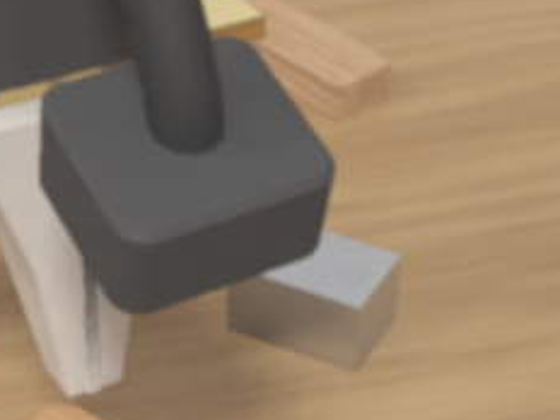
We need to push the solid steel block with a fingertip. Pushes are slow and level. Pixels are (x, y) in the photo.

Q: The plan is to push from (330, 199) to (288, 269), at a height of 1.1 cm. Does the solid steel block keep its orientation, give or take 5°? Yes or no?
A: No
